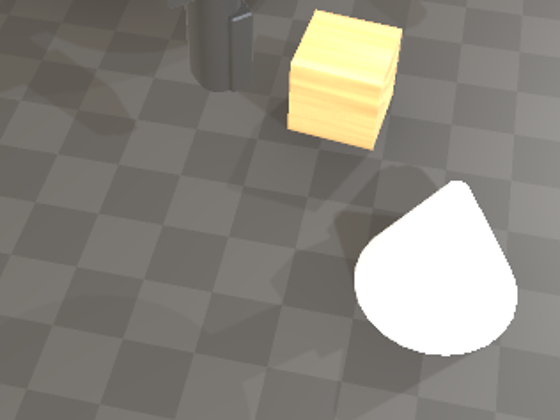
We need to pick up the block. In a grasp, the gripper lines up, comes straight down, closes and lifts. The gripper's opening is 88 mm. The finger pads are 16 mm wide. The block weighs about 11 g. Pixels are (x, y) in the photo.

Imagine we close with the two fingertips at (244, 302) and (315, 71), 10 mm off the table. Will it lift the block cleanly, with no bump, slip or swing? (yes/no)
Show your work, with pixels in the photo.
Way in: a finger hits the block at (307, 28).
Answer: no
